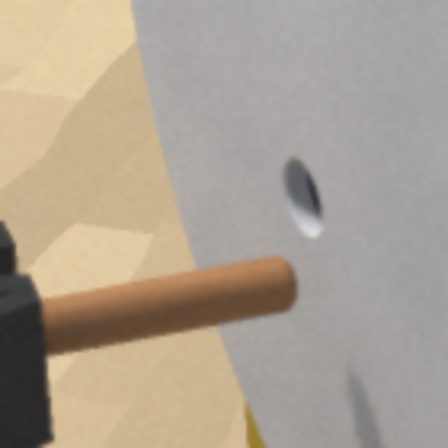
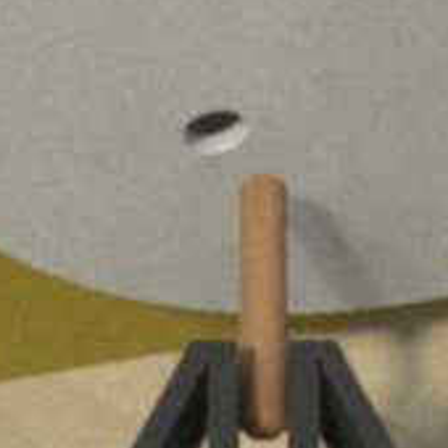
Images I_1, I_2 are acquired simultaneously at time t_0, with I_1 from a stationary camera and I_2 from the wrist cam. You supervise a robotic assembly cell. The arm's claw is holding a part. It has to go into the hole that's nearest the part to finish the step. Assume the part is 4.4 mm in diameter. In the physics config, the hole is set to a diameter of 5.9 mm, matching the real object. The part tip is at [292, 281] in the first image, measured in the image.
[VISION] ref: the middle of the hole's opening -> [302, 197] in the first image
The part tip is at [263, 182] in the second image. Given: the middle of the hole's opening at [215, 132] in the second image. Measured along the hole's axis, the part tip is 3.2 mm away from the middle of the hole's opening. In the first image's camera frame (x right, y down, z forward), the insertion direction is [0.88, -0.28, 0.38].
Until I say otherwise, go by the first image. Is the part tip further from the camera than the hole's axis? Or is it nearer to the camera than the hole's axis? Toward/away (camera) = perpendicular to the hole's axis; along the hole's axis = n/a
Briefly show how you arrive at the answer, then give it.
The first image: tip at [292, 281], hole at [302, 197]
The second image: tip at [263, 182], hole at [215, 132]
Let g be the gap along the axis, d the offset away from the first image's camera, and s the offset downward in the first image
s ≈ 5.9 mm
In the first image it looks 2.6 mm out along the axis: 0.92 g + 0.39 d = 2.6
In the second image it looks 3.5 mm across the axis (right is positive): -0.89 d + 0.45 s = 3.5
Solving: g = 3.2 mm, d = -0.9 mm
Final answer: nearer
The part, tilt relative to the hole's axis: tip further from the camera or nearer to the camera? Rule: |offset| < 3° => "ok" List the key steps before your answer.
If it were straight, the part would be seen about 68° from end-on
It's seen about 76° from end-on
Its back end leans 76 - 68 = 8° further from the camera, so its tip points nearer to the camera
Final answer: nearer
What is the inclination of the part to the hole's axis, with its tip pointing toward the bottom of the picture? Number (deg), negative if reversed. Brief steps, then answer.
Tip at [292, 281]
10 mm back along its center line: [166, 305]
If it were straight, that would be at [175, 319]
The difference has a component of 15.3 px toward the top of the picture
At about 13.27 px/mm, that's 15.3 / 13.27 = 1.2 mm
Its back end leans asin(1.2 / 10) = 7° that way, so its tip points toward the bottom of the picture
Final answer: 7
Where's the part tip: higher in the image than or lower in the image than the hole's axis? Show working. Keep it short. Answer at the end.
Tip at [292, 281], hole at [302, 197]
Gap along the axis ≈ 3.2 mm
Pushed straight in, it lands at [329, 270]
Its miss has a component of 77.6 px toward the bottom of the picture
Scale that way ≈ 13.04 px/mm
Offset = 77.6 / 13.04 = 6.0 mm
Final answer: lower
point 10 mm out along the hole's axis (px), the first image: [186, 232]
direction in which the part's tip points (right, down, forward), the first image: [0.96, -0.18, 0.23]
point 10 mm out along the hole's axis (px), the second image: [235, 221]
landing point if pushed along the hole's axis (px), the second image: [257, 154]
